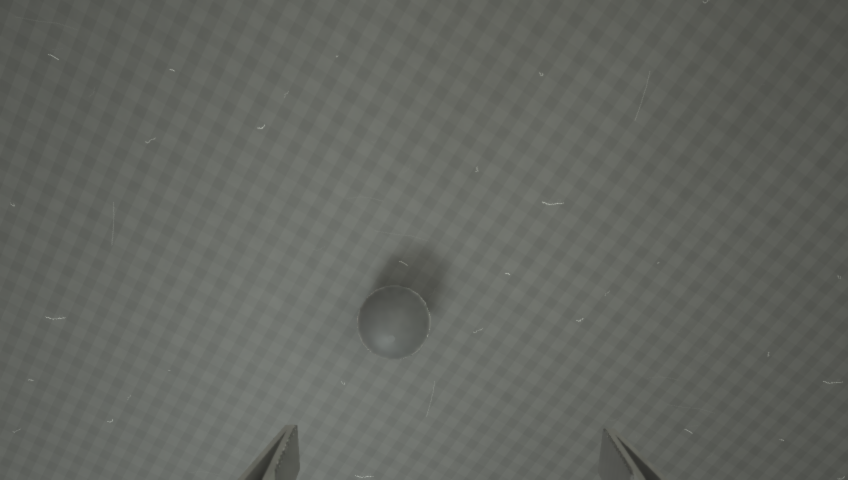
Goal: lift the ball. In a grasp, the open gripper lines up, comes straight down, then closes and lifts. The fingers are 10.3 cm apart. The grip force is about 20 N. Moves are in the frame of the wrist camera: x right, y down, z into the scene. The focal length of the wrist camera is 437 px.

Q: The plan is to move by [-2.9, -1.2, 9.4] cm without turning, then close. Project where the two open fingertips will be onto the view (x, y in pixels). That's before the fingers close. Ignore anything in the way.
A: [296, 344] and [480, 346]

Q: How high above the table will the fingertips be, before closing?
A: 2.4 cm

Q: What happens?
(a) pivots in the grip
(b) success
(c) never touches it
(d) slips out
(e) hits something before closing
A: b
